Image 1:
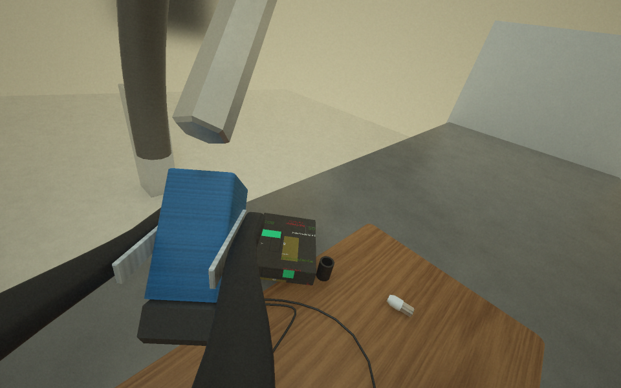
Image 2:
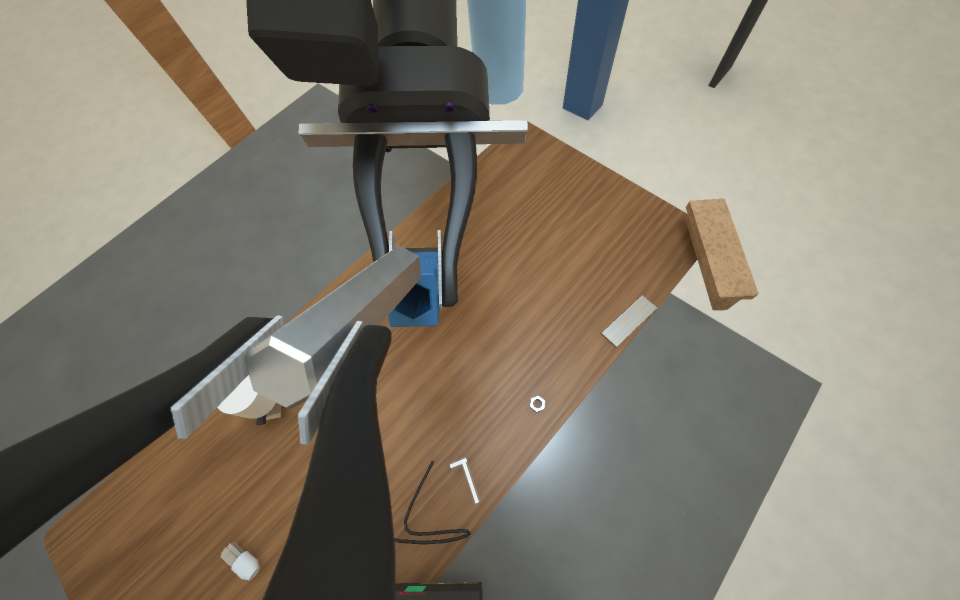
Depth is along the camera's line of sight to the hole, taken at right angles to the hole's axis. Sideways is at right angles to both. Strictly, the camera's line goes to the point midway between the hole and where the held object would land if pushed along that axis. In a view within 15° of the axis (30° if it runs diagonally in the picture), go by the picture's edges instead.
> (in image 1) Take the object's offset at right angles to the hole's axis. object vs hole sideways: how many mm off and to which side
5.4 mm, left
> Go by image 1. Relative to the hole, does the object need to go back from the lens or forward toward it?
Back from the lens, 16.5 mm.
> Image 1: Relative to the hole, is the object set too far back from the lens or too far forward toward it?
Too far forward toward the lens, 16.5 mm.
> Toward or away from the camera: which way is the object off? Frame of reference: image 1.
Toward the camera
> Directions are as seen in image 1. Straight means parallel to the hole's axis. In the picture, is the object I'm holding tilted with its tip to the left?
Yes
